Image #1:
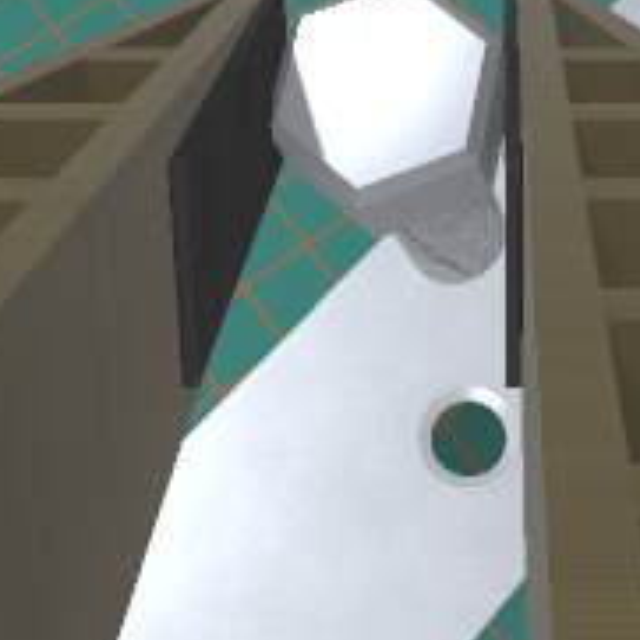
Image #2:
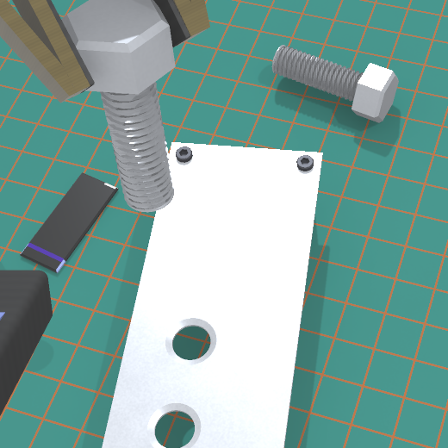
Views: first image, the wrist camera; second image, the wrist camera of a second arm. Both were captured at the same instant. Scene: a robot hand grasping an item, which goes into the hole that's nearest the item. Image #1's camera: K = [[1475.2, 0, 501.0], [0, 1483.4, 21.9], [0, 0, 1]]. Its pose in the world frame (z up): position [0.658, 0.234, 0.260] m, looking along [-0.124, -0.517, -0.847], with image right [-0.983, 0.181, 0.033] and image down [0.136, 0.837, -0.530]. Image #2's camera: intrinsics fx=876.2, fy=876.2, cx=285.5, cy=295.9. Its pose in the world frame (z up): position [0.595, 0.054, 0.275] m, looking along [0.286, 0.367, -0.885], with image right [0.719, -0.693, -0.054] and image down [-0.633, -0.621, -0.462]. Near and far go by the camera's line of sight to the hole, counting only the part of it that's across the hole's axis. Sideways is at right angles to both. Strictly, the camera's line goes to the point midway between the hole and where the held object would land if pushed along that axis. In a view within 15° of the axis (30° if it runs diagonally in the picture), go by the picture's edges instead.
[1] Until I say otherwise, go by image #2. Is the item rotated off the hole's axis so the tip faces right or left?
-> left

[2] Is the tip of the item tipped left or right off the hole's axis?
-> left

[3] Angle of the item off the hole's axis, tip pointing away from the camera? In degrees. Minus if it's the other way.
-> -10

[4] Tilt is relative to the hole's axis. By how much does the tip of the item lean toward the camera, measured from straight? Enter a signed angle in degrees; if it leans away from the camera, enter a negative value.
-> 10°
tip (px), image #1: [455, 234]
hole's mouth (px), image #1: [468, 436]
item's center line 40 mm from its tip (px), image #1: [397, 114]
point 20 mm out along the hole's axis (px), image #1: [470, 396]
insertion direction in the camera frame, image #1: [-0.03, 0.53, 0.85]
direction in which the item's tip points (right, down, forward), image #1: [0.10, 0.40, 0.91]
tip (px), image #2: [149, 195]
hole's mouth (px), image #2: [190, 341]
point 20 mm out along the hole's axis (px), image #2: [180, 312]
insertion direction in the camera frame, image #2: [0.05, 0.46, 0.89]
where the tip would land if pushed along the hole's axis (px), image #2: [197, 336]
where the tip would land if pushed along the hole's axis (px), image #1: [452, 437]

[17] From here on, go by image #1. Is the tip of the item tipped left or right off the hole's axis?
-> right

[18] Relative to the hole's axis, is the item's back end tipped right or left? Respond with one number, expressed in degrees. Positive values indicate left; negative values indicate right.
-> 8
